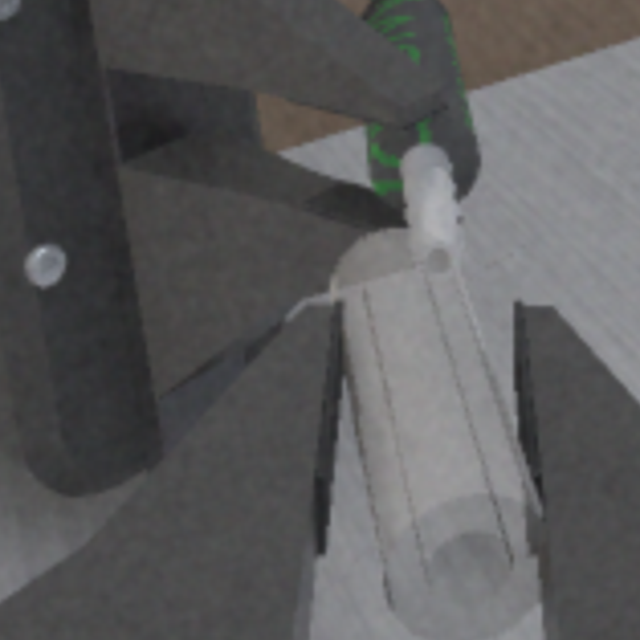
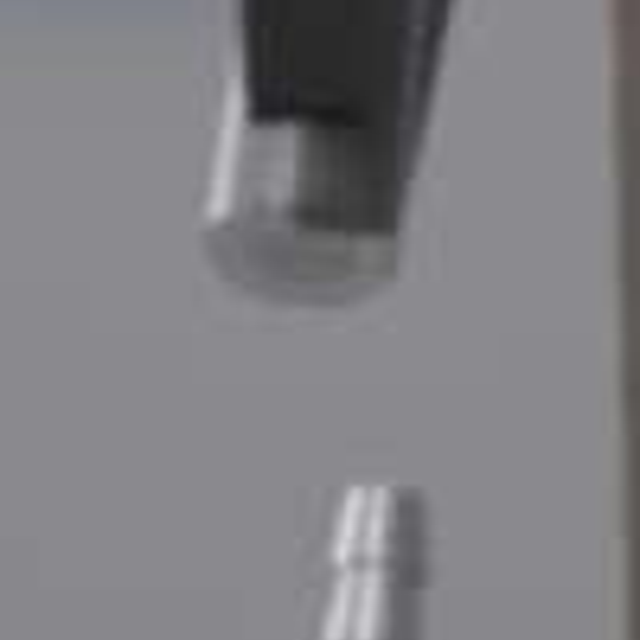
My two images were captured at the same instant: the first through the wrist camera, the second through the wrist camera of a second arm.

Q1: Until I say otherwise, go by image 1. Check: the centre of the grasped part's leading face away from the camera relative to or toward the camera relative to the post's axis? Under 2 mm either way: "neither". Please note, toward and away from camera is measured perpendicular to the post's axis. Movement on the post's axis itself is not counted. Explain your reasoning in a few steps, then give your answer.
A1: Image 1: leading end at [394, 284], post at [439, 260]
Image 2: leading end at [300, 259], post at [388, 499]
Let g be the gap along the axis, d the offset away from image 1's camera, and s the offset to the right in image 1
s ≈ -4.1 mm
In image 1 it looks 1.3 mm out along the axis: 0.54 g + 0.84 d + 0.02 s = 1.3
In image 2 it looks 12.3 mm out along the axis: 0.94 g + 0.01 d - 0.34 s = 12.3
Solving: g = 11.7 mm, d = -5.9 mm
So: toward

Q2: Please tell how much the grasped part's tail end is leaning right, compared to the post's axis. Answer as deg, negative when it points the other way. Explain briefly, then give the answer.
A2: Leading end at [394, 284]
30 mm back along its center line: [466, 555]
If it were straight, that would be at [421, 564]
The difference has a component of 46.0 px right
At about 15.98 px/mm, that's 46.0 / 15.98 = 2.9 mm
Its tail end leans asin(2.9 / 30) = 6° that way, so its leading end points left
So: 6

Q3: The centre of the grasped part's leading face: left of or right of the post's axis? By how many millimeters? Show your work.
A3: Leading end at [394, 284], post at [439, 260]
Gap along the axis ≈ 11.7 mm
Pushed straight on, it lands at [387, 210]
Its miss has a component of 44.8 px left
Scale that way ≈ 10.9 px/mm
Offset = 44.8 / 10.9 = 4.1 mm
So: left, 4.1 mm
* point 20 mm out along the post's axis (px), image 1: [461, 405]
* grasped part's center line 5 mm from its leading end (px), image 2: [310, 183]
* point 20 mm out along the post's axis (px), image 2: [418, 170]
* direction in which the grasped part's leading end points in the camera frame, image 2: [-0.10, 0.75, -0.66]
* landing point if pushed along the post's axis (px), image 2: [275, 461]

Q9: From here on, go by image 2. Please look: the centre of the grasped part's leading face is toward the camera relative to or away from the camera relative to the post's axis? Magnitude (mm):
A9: toward, 3.7 mm

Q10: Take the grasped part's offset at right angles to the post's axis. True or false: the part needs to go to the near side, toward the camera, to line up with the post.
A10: False
